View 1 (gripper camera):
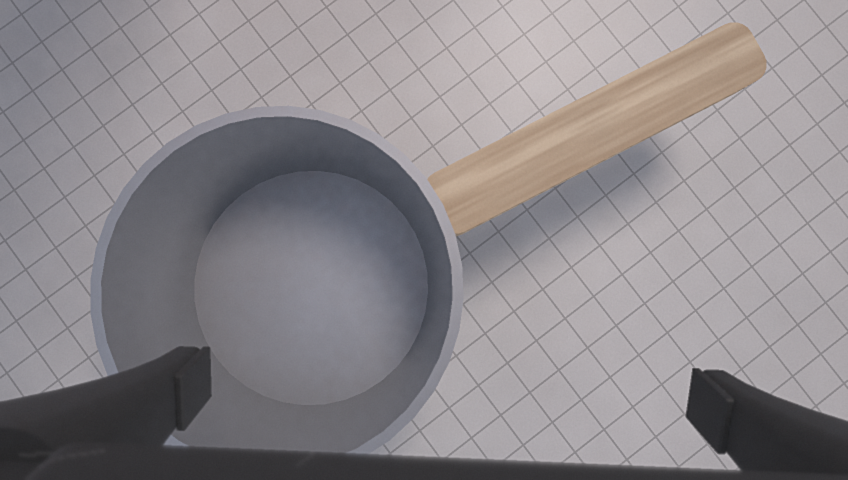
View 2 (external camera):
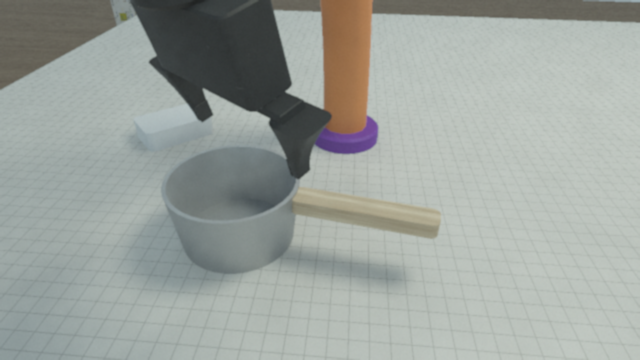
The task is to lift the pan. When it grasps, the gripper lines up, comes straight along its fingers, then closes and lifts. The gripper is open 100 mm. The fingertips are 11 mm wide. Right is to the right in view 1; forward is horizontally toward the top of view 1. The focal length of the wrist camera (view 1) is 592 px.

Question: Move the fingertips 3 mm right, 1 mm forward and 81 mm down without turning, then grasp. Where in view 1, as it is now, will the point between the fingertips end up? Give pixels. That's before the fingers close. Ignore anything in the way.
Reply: [448, 338]

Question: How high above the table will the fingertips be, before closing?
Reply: 47 mm

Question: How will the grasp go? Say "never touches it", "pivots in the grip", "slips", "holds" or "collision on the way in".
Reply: pivots in the grip

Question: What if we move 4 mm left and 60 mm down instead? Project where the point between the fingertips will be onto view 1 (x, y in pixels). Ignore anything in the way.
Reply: [426, 348]

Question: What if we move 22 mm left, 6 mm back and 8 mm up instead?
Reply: [339, 420]

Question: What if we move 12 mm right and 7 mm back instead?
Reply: [508, 414]

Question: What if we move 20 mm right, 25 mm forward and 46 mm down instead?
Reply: [509, 265]
